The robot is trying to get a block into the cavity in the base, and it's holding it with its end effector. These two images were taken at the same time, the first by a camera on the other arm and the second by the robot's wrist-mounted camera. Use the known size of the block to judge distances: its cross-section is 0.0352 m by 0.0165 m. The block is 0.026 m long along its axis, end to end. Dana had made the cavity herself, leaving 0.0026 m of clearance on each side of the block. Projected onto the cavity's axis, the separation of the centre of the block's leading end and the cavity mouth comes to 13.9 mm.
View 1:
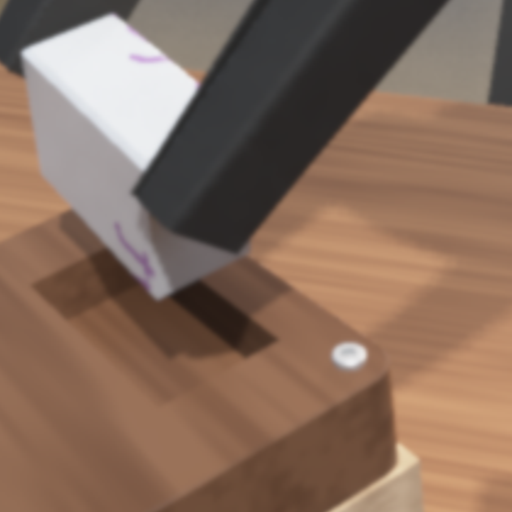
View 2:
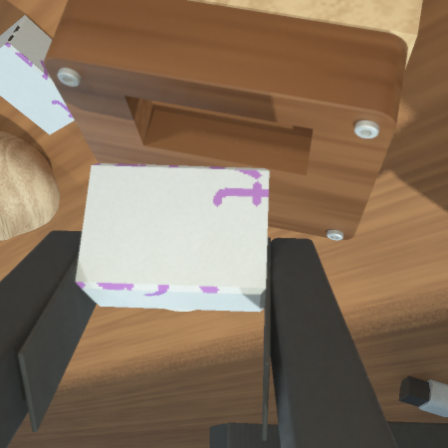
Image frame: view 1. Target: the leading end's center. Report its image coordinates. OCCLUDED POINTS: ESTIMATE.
(141, 215)
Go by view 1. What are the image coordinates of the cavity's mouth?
(147, 310)
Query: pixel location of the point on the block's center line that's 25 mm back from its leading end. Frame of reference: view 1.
(127, 85)
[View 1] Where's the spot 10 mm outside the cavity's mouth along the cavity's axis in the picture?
(136, 258)
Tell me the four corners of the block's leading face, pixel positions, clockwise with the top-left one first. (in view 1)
(49, 179), (125, 145), (242, 255), (159, 297)
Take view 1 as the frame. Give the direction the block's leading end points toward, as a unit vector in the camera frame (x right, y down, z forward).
[0.08, 0.79, 0.60]
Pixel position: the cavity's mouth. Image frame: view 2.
(220, 138)
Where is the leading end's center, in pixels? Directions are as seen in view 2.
(184, 181)
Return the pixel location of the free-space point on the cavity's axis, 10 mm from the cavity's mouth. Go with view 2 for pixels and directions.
(210, 177)
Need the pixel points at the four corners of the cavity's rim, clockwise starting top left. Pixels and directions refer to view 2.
(124, 95), (313, 128), (306, 175), (143, 145)
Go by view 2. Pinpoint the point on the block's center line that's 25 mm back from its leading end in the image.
(175, 296)
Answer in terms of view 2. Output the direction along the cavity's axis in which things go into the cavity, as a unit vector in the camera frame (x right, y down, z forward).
[0.21, -0.92, 0.33]
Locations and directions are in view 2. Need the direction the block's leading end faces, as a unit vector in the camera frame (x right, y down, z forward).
[0.04, -0.94, 0.33]
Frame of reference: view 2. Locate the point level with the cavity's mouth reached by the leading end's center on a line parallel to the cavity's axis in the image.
(200, 124)
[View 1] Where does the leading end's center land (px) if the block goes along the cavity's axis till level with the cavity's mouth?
(155, 287)
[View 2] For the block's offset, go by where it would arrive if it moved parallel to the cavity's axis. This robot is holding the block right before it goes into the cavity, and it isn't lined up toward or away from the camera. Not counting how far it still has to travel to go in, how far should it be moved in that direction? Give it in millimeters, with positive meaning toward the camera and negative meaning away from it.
-3.3 mm
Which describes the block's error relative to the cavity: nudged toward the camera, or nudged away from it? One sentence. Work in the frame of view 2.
It's nudged toward the camera.
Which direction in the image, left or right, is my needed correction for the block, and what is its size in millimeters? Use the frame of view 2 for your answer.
Right, 5.0 mm
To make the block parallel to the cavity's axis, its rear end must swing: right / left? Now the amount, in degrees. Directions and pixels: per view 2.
left, 10°
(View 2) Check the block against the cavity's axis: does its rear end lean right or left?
right
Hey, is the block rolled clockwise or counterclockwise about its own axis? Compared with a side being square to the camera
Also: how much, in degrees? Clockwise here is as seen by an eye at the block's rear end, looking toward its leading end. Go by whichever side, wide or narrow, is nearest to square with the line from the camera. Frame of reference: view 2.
counterclockwise, 8°
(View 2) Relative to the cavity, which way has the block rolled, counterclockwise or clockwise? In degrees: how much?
clockwise, 1°
